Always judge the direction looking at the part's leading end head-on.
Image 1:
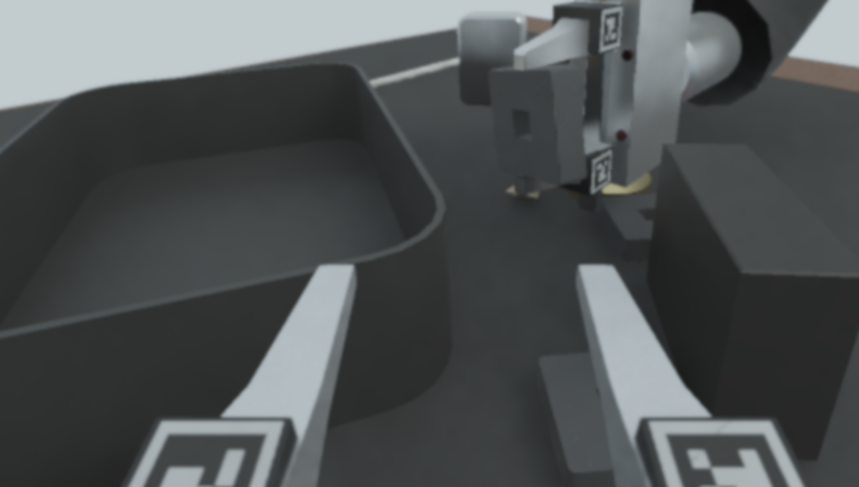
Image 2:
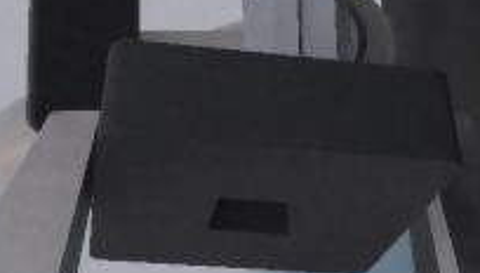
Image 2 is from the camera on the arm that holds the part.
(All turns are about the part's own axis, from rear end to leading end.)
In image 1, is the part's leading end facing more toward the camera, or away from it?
Toward
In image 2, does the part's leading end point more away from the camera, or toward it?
Away
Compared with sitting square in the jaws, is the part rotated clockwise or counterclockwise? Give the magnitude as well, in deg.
11 degrees counterclockwise
